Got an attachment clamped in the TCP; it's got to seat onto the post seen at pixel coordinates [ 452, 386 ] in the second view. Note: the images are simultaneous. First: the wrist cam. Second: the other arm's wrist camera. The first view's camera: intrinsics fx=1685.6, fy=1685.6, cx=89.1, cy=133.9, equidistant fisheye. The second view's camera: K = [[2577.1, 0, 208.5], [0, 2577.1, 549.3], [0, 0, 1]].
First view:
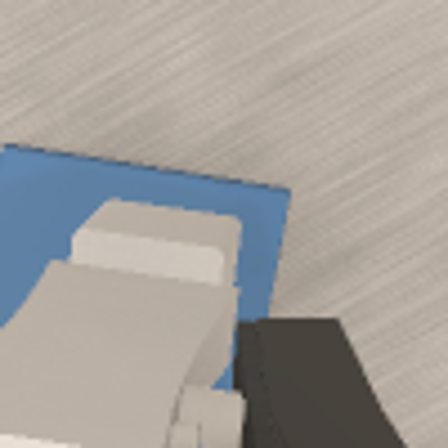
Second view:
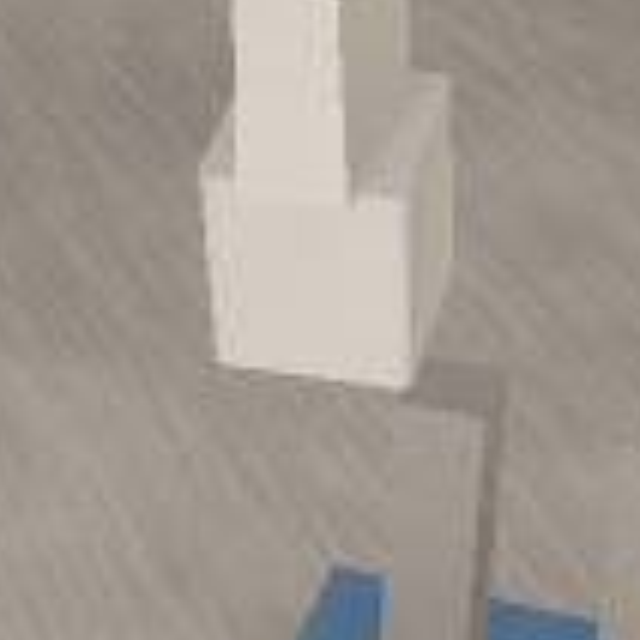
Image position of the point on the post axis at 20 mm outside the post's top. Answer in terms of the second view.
[465, 205]
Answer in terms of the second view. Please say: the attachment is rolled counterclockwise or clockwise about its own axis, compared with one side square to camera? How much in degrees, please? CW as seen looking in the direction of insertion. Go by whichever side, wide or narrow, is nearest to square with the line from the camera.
16 degrees clockwise
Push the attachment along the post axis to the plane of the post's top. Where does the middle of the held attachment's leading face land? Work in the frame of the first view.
[163, 259]
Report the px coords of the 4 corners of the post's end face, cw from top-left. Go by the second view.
[419, 355], [508, 371], [485, 419], [394, 401]
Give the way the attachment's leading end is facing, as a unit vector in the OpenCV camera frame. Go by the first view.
[0.18, -0.13, 0.97]
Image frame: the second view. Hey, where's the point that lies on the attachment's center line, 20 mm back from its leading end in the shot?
[327, 143]
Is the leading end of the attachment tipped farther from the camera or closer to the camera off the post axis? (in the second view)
Farther
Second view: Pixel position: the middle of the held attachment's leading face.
[336, 314]
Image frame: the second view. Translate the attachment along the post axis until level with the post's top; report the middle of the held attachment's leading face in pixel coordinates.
[333, 391]
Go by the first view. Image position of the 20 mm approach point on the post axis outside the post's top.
[189, 380]
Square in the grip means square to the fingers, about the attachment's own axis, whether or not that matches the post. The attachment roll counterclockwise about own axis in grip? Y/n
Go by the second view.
No
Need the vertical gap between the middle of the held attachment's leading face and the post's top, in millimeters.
8.6
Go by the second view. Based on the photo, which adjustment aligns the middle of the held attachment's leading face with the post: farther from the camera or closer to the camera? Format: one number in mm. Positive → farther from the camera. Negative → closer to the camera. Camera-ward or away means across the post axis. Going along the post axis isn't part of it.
1.9
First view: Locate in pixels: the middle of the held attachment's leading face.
[165, 275]
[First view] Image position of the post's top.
[183, 335]
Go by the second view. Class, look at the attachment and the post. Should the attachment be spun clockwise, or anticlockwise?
clockwise
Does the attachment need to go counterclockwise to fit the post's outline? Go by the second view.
No
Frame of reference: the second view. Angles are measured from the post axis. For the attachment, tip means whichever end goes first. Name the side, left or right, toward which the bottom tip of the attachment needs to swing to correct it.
left
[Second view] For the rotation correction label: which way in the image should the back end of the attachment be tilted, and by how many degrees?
Right, 4°
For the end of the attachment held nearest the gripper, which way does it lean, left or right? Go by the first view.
left
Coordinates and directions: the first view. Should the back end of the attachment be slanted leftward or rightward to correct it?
It should be slanted rightward.
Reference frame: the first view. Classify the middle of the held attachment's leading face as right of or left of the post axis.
Left
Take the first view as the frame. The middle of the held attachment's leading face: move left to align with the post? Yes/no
No
